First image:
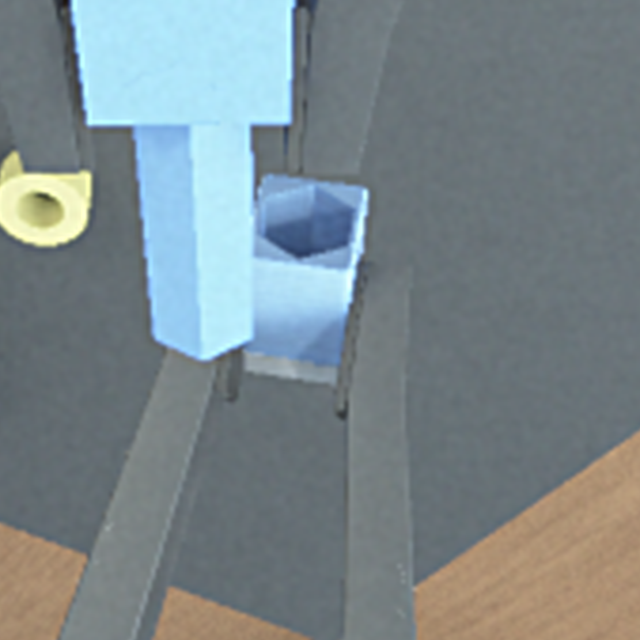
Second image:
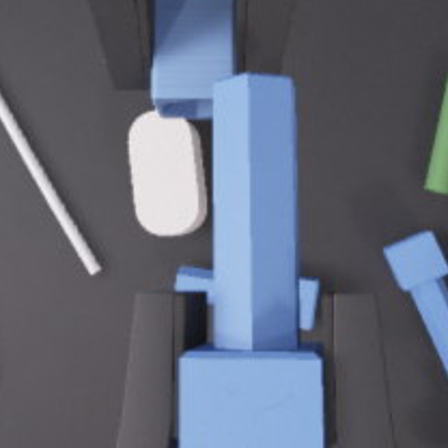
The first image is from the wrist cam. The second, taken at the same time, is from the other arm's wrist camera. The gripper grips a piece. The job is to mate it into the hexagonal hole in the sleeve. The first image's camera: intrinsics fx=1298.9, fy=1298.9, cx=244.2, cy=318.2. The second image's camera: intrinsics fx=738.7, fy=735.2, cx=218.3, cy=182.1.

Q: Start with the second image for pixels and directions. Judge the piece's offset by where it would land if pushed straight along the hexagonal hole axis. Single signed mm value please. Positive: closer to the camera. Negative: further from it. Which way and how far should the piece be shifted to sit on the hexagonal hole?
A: -22.0
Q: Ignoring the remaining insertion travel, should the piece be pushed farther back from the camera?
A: Yes.
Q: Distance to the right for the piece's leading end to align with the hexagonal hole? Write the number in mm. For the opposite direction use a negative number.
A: -11.1
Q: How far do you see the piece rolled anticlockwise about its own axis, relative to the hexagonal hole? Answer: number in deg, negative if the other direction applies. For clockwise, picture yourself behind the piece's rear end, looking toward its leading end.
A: 11
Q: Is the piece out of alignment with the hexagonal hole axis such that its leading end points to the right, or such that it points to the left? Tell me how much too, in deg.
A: 0°
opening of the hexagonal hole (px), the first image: (306, 221)
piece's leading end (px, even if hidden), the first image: (203, 319)
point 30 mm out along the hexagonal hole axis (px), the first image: (315, 62)
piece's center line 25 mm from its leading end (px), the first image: (197, 192)
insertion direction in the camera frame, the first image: [0.00, 0.64, 0.77]
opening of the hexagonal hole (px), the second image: (195, 109)
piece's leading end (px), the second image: (254, 83)
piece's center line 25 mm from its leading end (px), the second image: (256, 226)
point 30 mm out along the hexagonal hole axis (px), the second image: (194, 256)
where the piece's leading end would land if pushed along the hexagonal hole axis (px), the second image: (254, 80)
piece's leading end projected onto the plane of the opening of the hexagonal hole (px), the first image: (203, 322)
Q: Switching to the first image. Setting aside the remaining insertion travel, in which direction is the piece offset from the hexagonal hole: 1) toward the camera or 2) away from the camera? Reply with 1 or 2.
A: 1
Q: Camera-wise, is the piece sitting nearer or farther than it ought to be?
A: nearer
